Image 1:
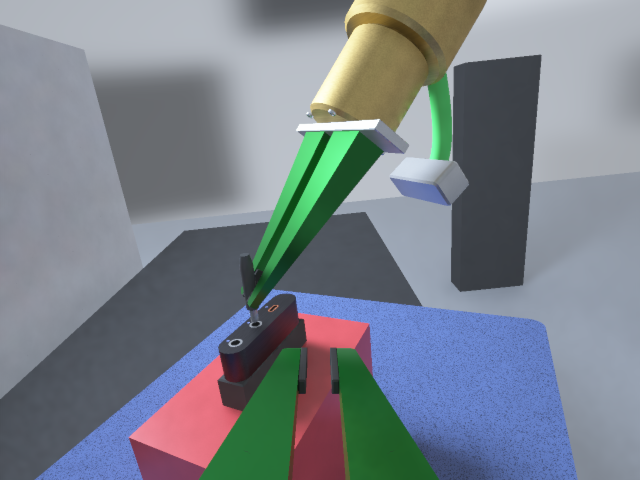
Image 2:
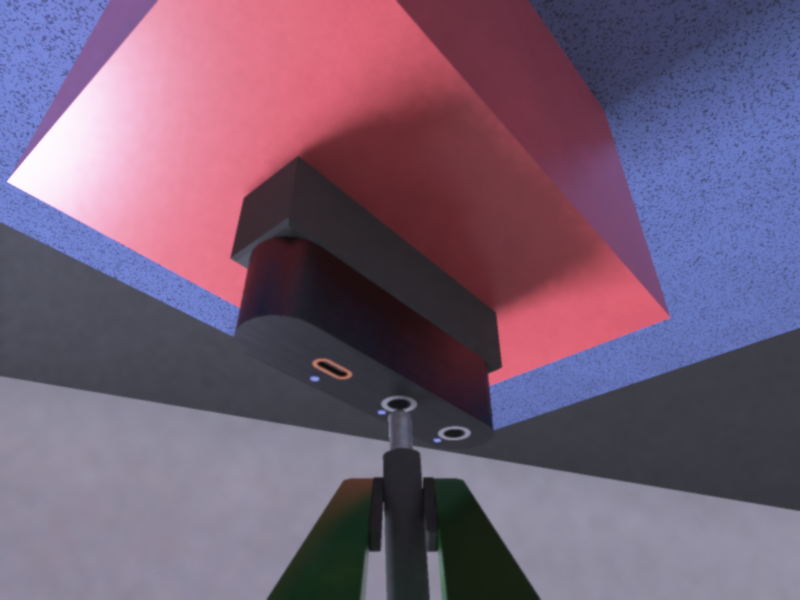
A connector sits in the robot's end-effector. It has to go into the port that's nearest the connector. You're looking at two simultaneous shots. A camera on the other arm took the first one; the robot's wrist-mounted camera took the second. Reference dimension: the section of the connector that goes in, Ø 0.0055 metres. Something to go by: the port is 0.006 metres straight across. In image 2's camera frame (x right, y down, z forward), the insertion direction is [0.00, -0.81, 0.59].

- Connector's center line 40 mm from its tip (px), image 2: (407,589)
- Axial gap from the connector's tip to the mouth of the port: 2.4 mm
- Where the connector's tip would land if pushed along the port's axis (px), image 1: (255,324)
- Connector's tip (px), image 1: (255,321)
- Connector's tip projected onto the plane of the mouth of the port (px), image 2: (399,404)
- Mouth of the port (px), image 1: (255,324)
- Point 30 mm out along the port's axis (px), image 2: (398,528)
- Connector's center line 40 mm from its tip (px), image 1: (246,268)
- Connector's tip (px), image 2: (399,413)
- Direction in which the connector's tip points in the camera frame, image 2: [-0.05, -0.81, 0.59]
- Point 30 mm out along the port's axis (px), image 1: (248,284)
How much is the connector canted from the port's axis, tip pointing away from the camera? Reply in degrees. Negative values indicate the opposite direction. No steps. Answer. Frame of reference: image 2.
0
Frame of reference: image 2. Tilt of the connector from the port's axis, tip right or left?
Left
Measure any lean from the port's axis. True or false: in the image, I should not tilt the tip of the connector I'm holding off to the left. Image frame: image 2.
True
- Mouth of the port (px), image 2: (399,404)
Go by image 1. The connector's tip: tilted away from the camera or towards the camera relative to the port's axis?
Away
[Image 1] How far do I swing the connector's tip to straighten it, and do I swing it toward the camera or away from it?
3°, toward the camera
